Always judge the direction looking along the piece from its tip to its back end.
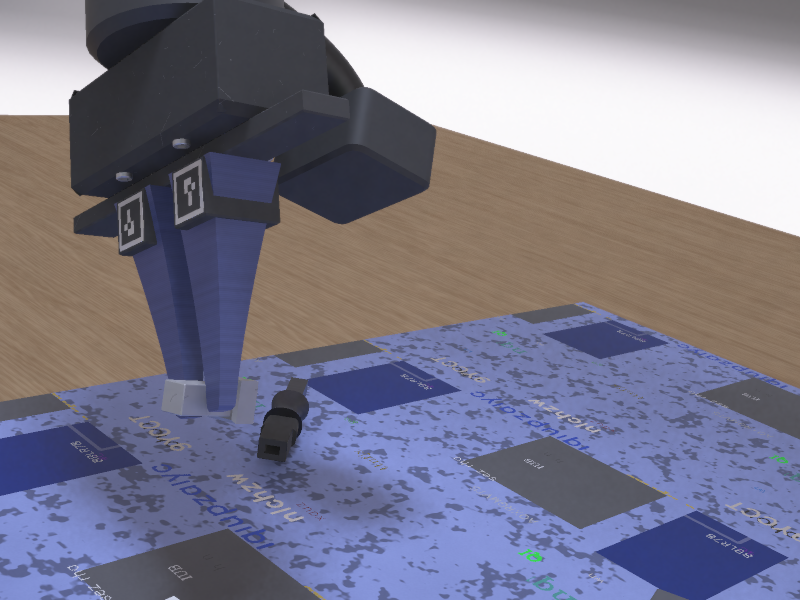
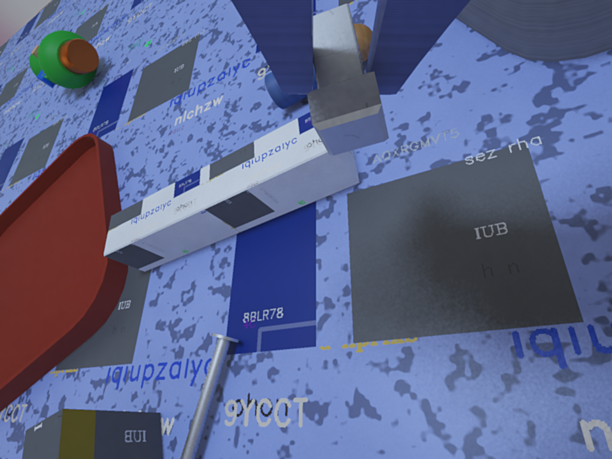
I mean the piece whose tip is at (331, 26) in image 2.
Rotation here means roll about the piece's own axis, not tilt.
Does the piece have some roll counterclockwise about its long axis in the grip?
no
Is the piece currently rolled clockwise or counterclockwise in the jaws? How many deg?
16° clockwise
